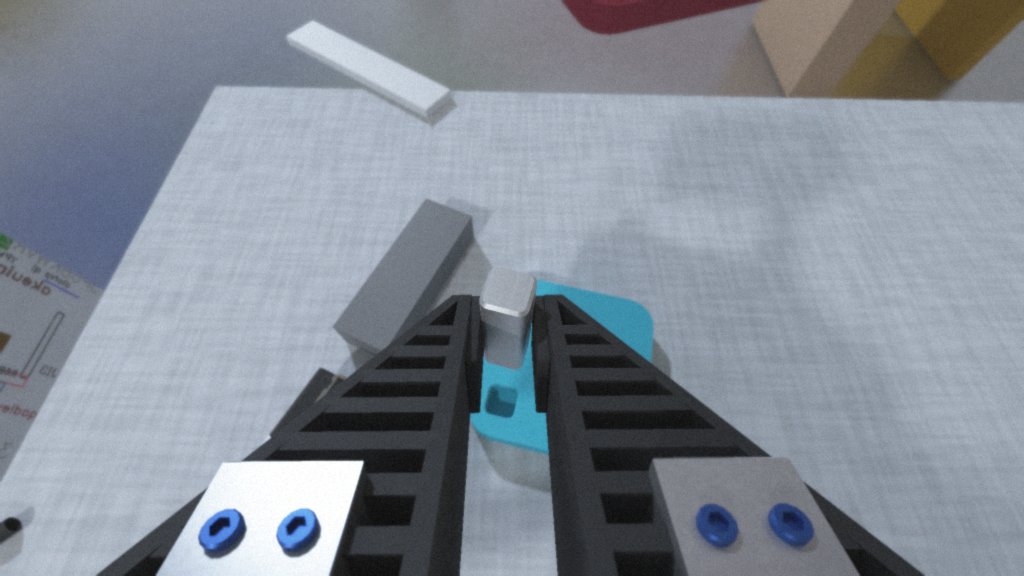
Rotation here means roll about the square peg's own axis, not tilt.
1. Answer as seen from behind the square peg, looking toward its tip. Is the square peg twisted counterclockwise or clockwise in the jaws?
clockwise
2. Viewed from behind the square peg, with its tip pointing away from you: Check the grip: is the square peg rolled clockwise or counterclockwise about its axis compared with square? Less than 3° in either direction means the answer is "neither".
clockwise
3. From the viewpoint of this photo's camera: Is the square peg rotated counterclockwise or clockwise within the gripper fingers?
clockwise
